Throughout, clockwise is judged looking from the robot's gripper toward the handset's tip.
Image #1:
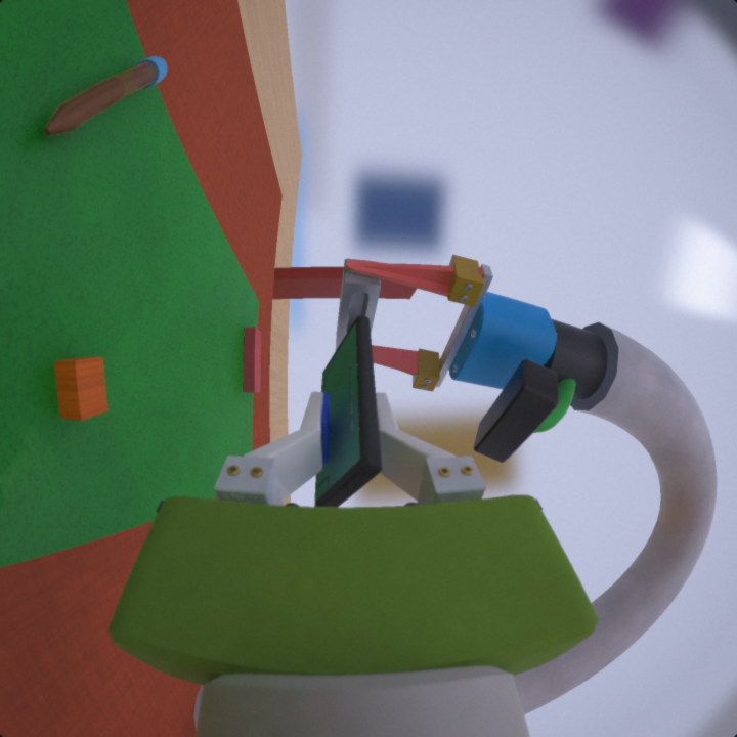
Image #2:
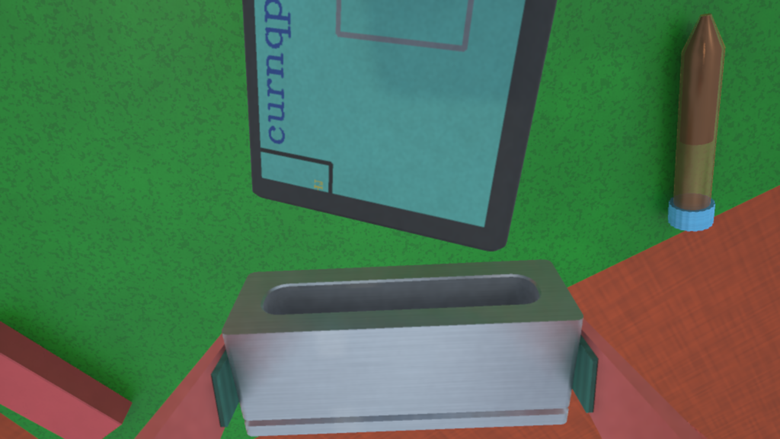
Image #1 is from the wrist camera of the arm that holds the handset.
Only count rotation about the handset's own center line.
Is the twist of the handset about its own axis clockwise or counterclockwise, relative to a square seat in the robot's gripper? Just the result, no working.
Clockwise
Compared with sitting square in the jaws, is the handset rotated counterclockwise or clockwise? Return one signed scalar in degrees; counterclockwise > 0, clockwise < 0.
-26
